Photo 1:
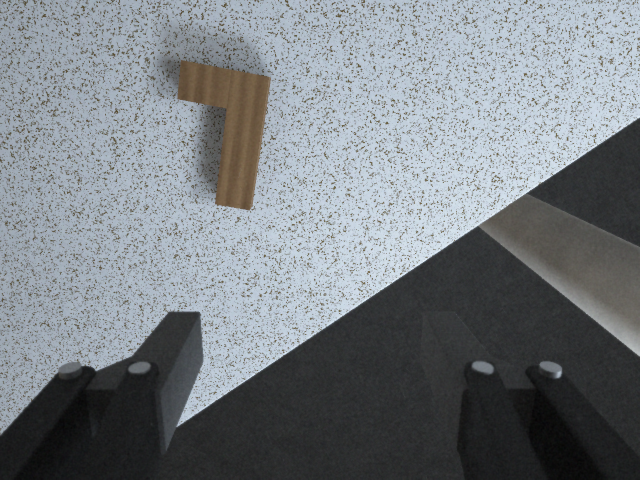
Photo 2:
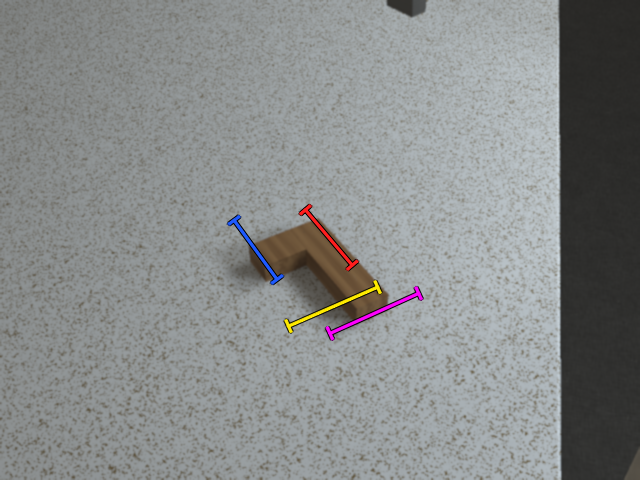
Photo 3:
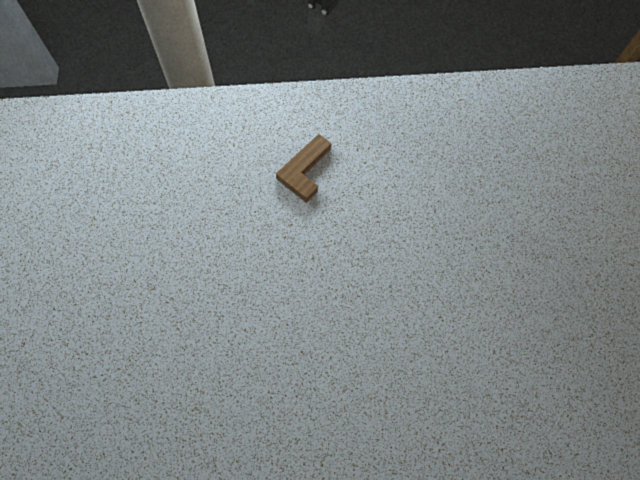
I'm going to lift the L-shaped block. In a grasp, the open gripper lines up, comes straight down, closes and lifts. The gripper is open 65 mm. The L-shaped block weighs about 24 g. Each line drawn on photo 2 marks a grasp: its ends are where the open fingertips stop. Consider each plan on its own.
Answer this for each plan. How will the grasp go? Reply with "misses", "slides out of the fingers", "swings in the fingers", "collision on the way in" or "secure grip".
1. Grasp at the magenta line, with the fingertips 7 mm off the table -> secure grip
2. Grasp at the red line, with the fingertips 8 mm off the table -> collision on the way in
